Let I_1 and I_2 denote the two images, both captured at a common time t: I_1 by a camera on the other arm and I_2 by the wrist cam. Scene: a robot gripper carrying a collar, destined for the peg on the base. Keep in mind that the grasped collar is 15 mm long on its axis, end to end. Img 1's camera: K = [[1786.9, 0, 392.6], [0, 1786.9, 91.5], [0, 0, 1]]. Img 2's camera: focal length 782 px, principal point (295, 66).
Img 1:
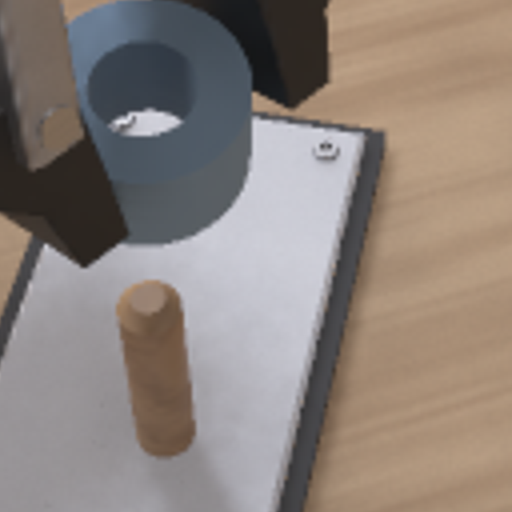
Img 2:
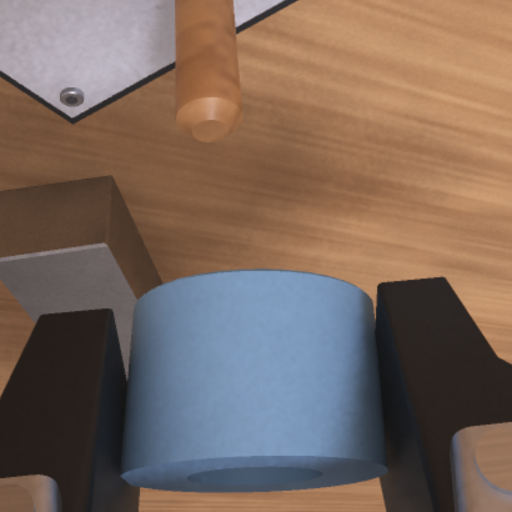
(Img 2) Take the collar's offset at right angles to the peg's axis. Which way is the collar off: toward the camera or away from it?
Toward the camera, 1.6 mm.
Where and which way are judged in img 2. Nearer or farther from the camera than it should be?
nearer
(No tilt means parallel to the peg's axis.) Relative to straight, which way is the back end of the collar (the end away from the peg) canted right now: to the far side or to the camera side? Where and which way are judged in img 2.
Far side
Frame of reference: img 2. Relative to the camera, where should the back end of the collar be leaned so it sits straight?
Toward the camera
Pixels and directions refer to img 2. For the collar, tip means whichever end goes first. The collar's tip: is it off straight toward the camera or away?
Toward, by 8°.
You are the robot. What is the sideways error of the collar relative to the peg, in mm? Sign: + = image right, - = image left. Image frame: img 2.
+3.7 mm
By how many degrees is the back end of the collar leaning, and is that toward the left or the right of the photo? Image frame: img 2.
4°, toward the left.
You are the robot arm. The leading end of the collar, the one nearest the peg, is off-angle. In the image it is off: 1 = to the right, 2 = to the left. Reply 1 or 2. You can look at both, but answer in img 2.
1
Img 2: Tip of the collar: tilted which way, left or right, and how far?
4° to the right
